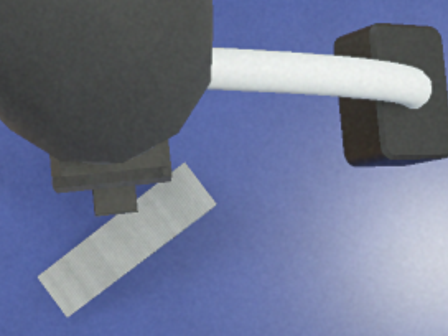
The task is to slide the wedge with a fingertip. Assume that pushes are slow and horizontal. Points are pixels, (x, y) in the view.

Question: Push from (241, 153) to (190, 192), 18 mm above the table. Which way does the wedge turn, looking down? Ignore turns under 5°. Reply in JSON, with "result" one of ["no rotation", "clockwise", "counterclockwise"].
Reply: {"result": "no rotation"}
